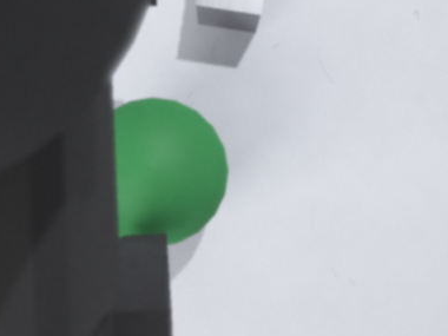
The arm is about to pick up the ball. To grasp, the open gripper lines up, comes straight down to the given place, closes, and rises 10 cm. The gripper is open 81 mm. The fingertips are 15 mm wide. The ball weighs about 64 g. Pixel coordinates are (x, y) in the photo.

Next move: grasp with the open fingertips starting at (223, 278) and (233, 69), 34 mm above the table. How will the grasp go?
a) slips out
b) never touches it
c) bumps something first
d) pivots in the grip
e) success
a
